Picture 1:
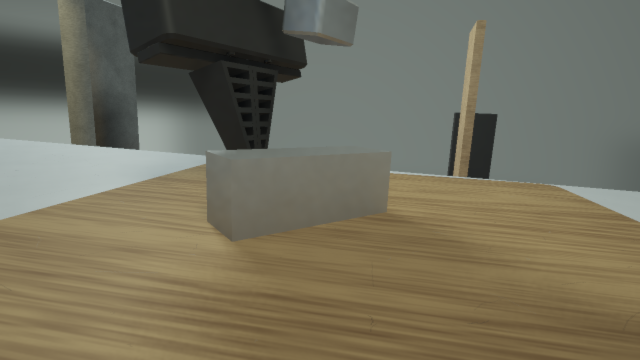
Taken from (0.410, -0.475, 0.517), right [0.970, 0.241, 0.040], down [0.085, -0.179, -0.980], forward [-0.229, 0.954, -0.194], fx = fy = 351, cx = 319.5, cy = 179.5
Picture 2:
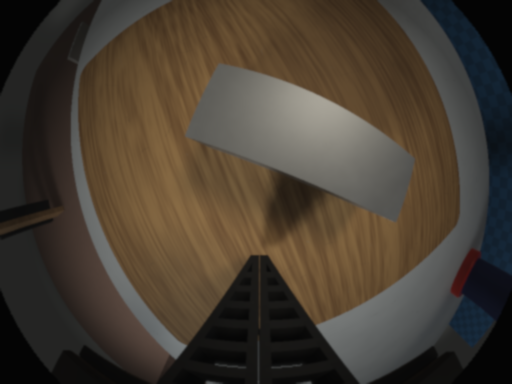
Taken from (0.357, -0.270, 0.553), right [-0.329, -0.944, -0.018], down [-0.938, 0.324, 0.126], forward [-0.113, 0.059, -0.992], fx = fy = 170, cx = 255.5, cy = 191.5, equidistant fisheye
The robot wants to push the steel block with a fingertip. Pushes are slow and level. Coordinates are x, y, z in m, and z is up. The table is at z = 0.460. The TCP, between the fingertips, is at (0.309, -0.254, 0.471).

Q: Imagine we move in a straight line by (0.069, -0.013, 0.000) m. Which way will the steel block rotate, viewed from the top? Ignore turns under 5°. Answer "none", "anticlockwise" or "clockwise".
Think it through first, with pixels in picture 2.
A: The push goes from (259, 264) to (239, 133).
In picture 2, it goes mostly up.
The center of mass is at (311, 147). Projected to the push's height, it's at (307, 149).
The push's line passes left of the center of mass.
Pushing up, left of the center of mass, turns it clockwise.
Answer: clockwise
